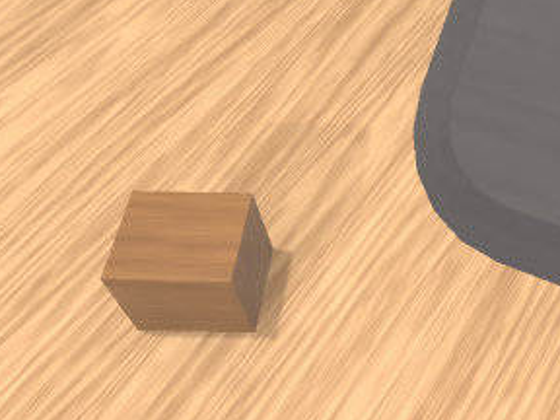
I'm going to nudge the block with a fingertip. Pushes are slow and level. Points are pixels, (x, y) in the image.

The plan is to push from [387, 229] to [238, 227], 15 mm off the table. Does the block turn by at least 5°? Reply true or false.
true
